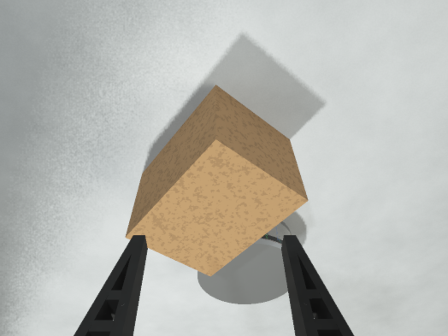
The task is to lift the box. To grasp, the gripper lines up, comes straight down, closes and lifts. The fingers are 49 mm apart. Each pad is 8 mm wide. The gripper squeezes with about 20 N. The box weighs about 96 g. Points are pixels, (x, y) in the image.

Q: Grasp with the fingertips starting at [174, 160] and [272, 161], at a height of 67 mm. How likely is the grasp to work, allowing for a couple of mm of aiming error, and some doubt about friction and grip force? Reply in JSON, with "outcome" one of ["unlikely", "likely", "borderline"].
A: {"outcome": "unlikely"}
